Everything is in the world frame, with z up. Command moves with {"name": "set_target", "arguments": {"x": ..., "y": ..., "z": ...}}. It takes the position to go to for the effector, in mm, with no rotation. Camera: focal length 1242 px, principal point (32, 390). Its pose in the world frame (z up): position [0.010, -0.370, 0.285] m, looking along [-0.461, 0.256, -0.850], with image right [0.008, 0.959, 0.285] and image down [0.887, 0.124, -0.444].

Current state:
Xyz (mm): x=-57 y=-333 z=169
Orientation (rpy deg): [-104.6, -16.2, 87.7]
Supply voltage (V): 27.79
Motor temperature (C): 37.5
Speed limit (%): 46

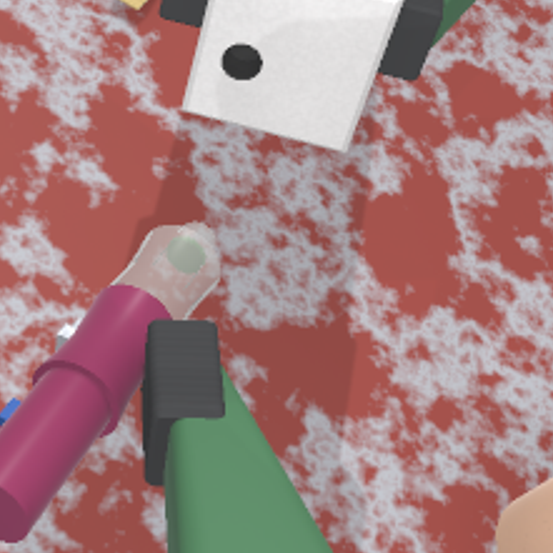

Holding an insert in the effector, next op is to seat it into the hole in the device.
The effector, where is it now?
x=-57 y=-333 z=169
